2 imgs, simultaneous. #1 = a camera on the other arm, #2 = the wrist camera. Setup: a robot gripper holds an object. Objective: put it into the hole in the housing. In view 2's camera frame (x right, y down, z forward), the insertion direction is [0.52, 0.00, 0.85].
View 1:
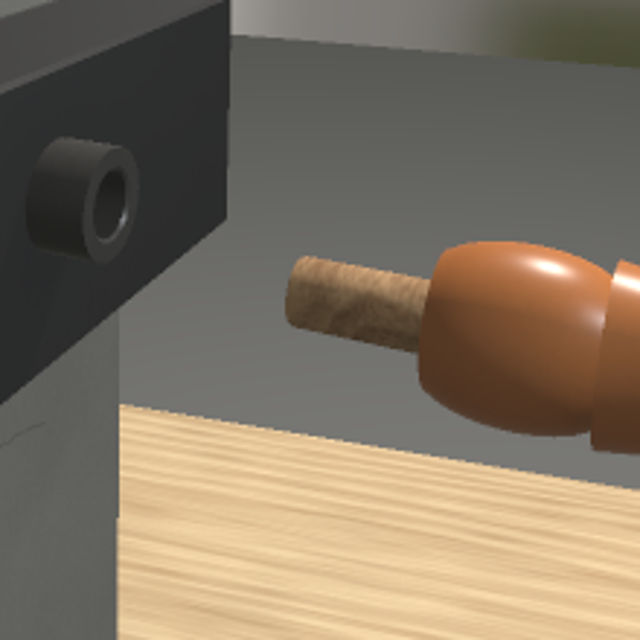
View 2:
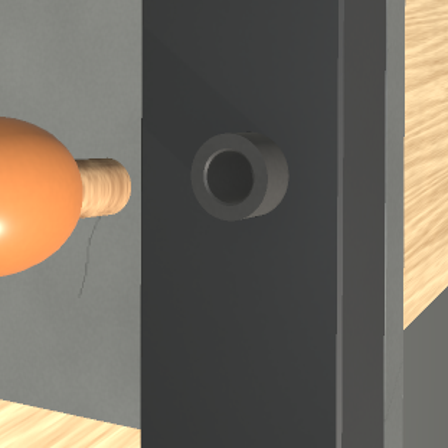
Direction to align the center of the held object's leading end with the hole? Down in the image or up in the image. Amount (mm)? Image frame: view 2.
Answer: 0.8 mm down

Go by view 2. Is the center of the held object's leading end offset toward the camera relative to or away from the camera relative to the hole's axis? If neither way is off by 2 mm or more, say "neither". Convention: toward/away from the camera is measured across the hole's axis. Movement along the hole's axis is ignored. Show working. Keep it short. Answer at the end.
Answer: View 2: tip at (109, 186), hole at (228, 177)
View 1: tip at (297, 291), hole at (112, 204)
Let g be the gap along the axis, d the offset away from view 2's camera, and s the offset downward in view 2
s ≈ -0.8 mm
In view 2 it looks 15.1 mm out along the axis: 0.48 g + 0.88 d + 0.01 s = 15.1
In view 1 it looks 19.9 mm out along the axis: 0.9 g + 0.23 d + 0.38 s = 19.9
Solving: g = 21.0 mm, d = 5.7 mm
Answer: Away

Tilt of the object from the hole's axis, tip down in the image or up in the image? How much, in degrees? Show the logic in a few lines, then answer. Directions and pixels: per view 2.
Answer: Tip at (109, 186)
10 mm back along its center line: (59, 190)
If it were straight, that would be at (59, 192)
The difference has a component of 1.9 px up in the image
At about 8.51 px/mm, that's 1.9 / 8.51 = 0.2 mm
Its rear end leans asin(0.2 / 10) = 1° that way, so its tip points down in the image
Answer: 1° down
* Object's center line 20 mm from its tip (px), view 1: (495, 331)
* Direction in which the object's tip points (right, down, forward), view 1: [-0.91, -0.12, 0.39]
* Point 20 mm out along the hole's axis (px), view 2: (151, 187)
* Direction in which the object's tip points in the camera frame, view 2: [0.52, 0.02, 0.85]
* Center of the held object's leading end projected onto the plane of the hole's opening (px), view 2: (193, 175)
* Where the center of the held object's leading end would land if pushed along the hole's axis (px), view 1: (112, 255)
